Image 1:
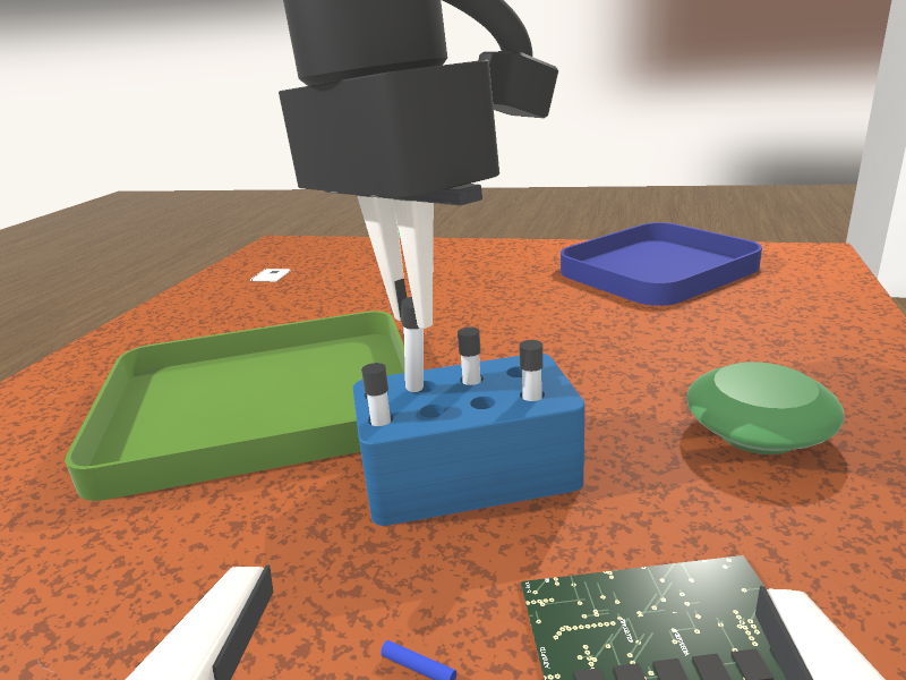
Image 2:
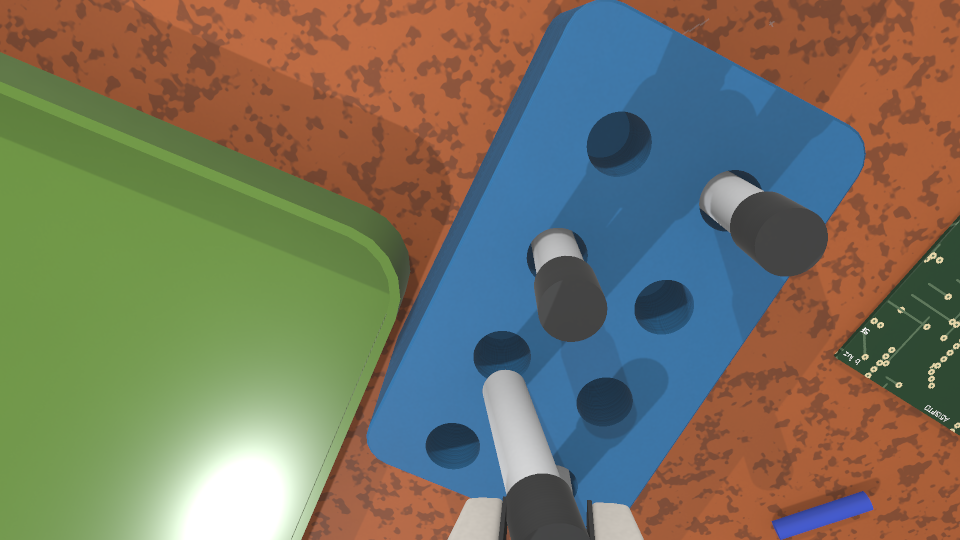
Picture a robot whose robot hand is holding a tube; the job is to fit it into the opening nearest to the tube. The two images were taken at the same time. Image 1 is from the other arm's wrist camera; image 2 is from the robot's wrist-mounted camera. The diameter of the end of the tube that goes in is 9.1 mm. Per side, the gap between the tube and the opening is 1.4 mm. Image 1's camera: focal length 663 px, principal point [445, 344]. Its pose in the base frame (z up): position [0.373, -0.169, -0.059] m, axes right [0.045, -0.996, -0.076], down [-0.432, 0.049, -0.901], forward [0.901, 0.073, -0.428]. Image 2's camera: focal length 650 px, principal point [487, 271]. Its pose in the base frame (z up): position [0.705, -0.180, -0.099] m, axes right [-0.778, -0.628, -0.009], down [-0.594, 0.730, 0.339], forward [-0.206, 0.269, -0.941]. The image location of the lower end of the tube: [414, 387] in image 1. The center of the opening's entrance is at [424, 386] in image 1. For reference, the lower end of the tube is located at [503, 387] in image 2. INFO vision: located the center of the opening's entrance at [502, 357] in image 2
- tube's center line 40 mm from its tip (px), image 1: [413, 317]
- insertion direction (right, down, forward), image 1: [0.08, 0.90, 0.43]
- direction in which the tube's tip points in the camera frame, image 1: [-0.01, 0.85, 0.52]
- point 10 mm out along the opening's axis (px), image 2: [502, 380]
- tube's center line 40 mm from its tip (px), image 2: [543, 518]
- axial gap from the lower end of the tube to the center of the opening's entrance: 2.1 mm
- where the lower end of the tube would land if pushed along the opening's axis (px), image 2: [503, 382]
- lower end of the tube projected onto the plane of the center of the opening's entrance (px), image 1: [414, 391]
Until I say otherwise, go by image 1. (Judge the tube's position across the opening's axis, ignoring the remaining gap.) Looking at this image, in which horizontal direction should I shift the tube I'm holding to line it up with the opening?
To the right.
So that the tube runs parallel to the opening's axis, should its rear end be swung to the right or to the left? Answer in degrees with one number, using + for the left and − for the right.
4
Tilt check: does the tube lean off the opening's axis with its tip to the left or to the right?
left
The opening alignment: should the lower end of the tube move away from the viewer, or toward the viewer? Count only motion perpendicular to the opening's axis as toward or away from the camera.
away
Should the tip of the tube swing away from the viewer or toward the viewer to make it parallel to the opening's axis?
toward
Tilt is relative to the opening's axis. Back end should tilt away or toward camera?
away
